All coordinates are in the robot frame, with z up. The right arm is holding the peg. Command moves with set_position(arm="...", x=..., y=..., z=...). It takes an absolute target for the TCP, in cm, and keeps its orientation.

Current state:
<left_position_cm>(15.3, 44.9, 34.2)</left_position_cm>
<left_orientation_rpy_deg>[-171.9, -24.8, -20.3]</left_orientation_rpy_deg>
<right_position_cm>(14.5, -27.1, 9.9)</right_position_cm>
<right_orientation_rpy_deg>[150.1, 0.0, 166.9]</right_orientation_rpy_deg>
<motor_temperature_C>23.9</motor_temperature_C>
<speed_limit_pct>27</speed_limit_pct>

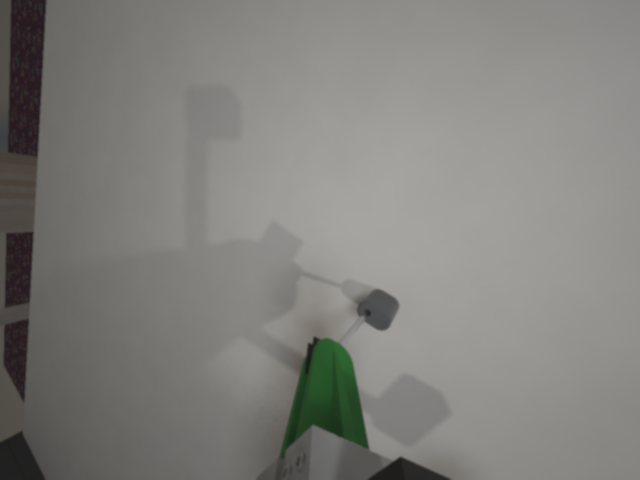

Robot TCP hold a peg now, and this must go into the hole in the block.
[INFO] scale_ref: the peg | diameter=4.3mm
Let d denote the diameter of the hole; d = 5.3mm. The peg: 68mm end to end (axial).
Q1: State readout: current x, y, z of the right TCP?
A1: (14.5, -27.1, 9.9)

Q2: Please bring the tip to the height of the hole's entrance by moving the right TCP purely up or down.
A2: set_position(arm="right", x=14.5, y=-27.1, z=8.8)

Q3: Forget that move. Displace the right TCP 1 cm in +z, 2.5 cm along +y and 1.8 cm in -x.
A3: set_position(arm="right", x=12.7, y=-24.6, z=10.9)
